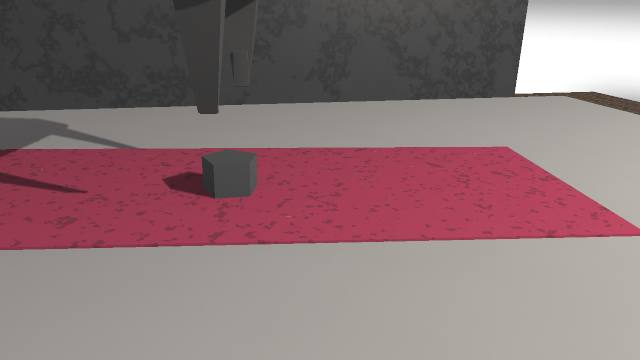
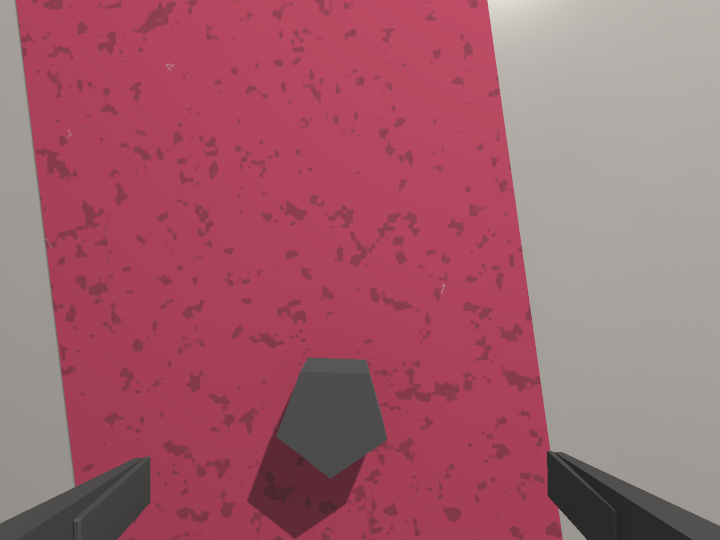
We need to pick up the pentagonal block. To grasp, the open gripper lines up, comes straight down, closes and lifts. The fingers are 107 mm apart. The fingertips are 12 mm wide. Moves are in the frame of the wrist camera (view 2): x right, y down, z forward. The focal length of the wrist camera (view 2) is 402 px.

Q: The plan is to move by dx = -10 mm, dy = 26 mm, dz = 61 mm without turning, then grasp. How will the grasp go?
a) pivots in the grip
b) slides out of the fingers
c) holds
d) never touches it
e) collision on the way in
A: b
